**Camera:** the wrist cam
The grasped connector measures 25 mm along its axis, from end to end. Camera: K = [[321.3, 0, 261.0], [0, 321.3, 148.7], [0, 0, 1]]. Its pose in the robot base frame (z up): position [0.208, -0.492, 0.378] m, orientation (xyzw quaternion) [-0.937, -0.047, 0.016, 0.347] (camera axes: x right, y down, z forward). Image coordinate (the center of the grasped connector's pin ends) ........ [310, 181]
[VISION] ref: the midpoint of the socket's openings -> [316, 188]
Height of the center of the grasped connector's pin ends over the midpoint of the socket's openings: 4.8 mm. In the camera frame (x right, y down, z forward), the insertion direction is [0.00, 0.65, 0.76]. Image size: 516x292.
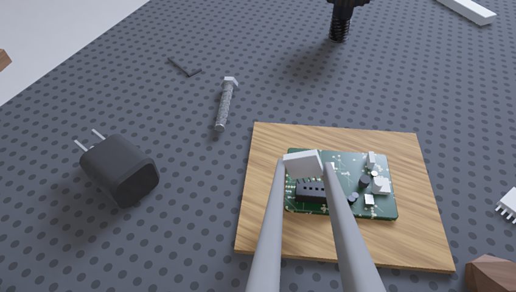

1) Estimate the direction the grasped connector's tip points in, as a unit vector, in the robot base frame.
[0.36, -0.03, -0.93]
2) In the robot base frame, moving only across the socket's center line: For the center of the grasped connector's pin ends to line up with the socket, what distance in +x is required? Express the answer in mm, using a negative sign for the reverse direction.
4
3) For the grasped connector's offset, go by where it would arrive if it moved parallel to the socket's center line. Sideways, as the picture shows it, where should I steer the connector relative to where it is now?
Further right
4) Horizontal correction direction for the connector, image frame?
right
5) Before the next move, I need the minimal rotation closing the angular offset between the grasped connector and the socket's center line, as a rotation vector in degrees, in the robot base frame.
[1, 21, 0]
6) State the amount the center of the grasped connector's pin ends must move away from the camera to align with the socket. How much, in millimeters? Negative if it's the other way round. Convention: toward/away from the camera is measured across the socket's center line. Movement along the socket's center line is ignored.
-1
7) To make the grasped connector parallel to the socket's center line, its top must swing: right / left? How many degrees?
Right, 20.9 degrees
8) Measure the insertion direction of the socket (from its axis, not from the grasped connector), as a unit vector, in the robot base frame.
[0.00, 0.00, -1.00]
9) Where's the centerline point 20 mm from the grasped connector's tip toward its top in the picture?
[301, 160]
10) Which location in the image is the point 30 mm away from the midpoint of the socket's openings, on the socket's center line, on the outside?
[324, 157]
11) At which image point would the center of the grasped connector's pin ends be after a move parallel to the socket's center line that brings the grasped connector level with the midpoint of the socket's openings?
[309, 186]
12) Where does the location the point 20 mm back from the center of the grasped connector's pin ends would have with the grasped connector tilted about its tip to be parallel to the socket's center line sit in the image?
[315, 160]
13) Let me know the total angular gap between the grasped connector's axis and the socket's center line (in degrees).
21.0 degrees
